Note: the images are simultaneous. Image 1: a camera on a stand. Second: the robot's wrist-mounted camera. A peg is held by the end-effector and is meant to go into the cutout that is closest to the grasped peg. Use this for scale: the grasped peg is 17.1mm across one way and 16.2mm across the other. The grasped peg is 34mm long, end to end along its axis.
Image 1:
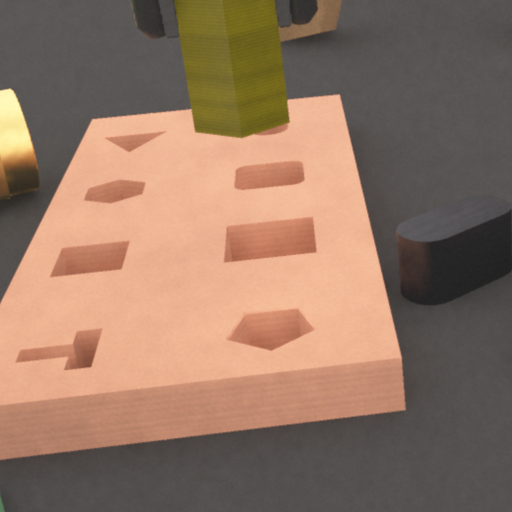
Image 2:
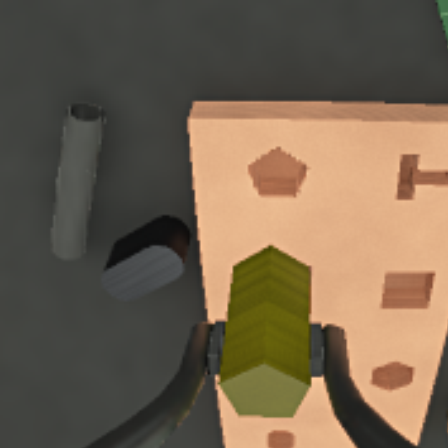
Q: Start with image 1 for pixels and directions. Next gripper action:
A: It's lined up and straight, so guide it straight in.
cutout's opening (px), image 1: [271, 327]
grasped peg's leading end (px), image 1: [242, 122]
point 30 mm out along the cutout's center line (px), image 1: [252, 187]
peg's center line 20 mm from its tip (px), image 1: [227, 12]
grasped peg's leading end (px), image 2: [271, 275]
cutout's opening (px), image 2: [277, 175]
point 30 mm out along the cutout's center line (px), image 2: [273, 240]
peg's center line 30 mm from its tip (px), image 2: [265, 377]
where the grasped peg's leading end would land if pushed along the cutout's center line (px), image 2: [277, 175]
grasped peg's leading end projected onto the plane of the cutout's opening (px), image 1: [271, 326]
